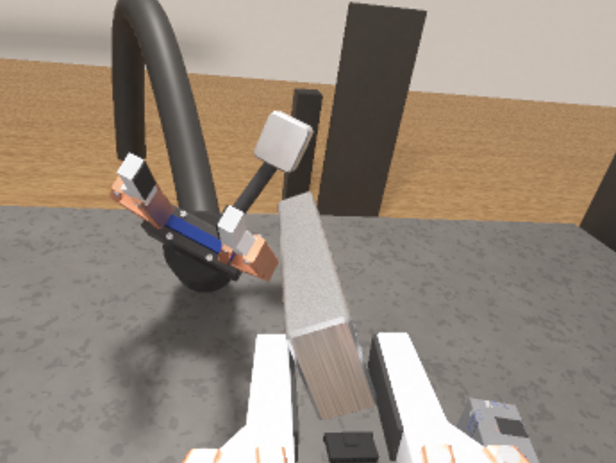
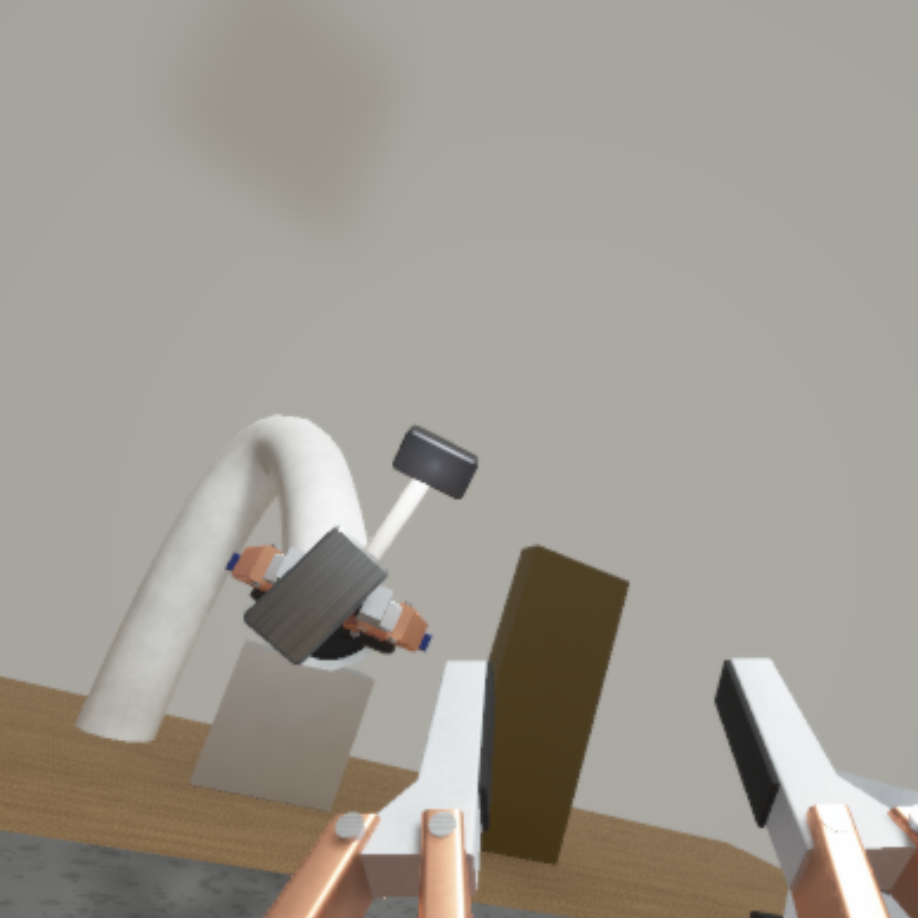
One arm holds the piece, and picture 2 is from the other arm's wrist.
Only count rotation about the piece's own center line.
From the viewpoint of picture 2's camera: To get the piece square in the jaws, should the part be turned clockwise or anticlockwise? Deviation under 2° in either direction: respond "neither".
Anticlockwise
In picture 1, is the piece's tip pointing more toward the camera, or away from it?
Away
